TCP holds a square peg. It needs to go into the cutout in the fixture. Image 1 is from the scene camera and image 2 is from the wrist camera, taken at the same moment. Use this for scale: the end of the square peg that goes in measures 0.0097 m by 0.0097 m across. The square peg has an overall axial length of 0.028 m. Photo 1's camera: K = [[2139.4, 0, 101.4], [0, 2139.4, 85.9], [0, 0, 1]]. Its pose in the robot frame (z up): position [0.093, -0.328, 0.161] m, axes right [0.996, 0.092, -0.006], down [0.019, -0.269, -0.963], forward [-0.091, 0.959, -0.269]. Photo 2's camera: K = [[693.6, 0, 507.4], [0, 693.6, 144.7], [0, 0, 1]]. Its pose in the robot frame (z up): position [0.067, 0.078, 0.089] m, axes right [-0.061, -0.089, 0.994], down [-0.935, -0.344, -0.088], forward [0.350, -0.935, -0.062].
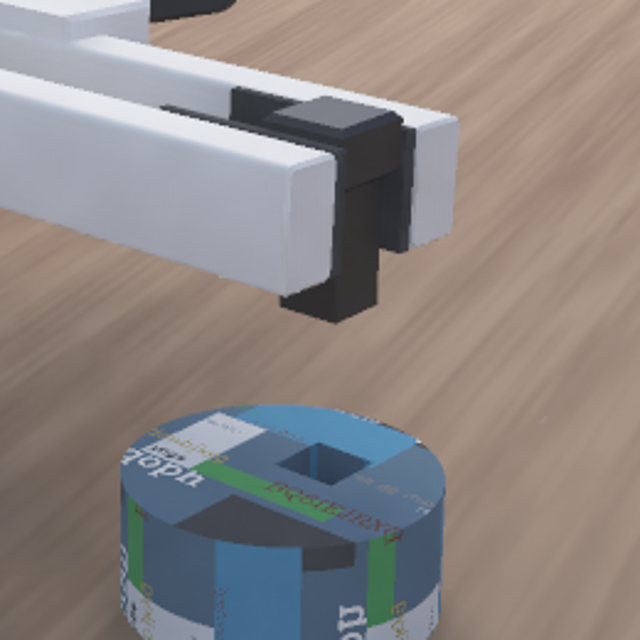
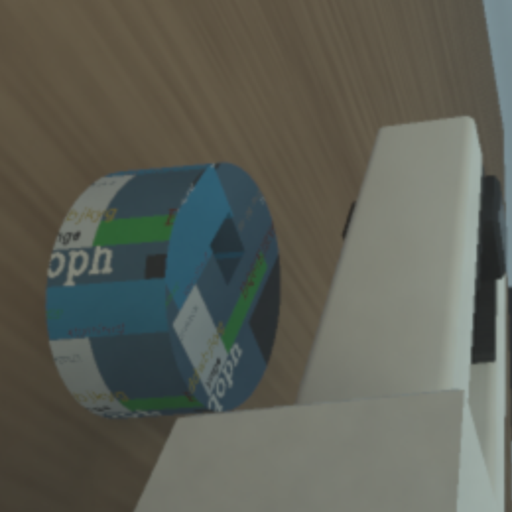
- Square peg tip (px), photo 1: [328, 305]
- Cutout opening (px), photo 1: [324, 463]
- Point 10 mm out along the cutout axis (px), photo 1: [325, 398]
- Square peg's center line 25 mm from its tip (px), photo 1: [332, 134]
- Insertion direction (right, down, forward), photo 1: [0.01, 0.96, 0.27]
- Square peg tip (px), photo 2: [353, 238]
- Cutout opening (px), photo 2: [228, 248]
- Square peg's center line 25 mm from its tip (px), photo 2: [485, 227]
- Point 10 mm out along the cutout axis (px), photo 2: [279, 244]
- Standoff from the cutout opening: 24.1 mm
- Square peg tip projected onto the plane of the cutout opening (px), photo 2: [228, 248]
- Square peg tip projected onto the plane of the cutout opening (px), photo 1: [324, 463]
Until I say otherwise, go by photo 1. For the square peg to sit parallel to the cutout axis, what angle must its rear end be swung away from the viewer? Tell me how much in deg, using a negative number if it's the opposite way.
0
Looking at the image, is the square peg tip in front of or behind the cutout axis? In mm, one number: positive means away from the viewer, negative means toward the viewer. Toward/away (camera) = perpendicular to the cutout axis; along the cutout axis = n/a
0.0
